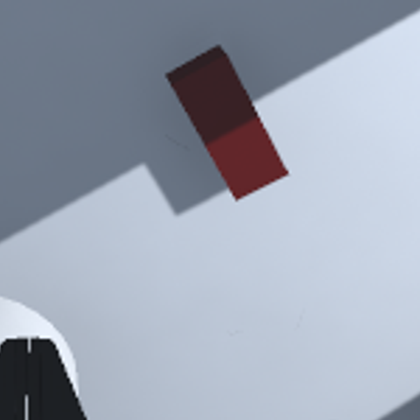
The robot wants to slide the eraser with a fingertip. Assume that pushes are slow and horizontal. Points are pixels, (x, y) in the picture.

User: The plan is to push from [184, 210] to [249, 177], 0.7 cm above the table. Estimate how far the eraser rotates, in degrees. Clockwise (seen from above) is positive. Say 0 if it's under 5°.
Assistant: -22
